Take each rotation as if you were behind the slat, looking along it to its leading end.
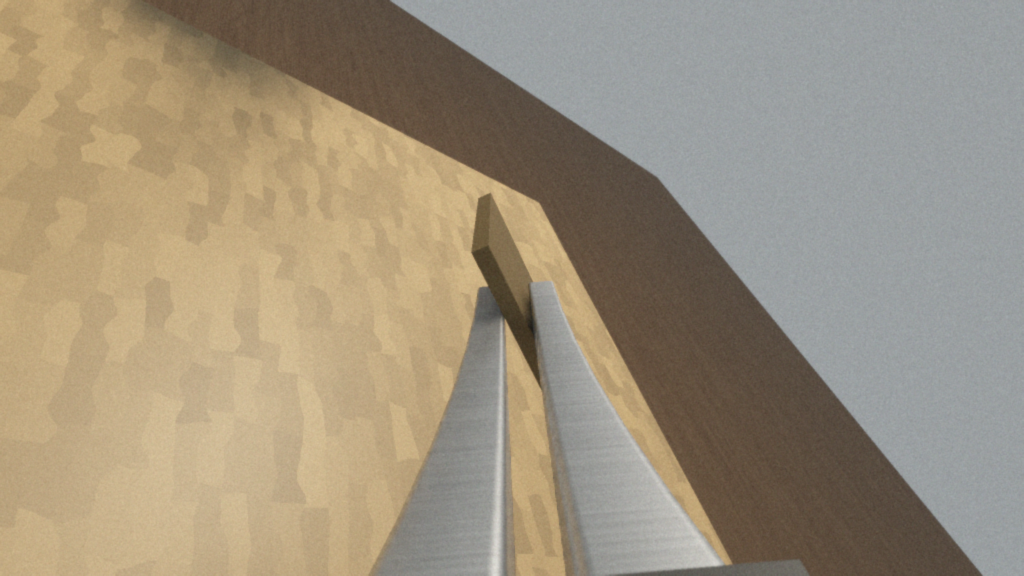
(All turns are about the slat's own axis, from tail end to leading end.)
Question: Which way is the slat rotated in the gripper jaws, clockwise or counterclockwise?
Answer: counterclockwise
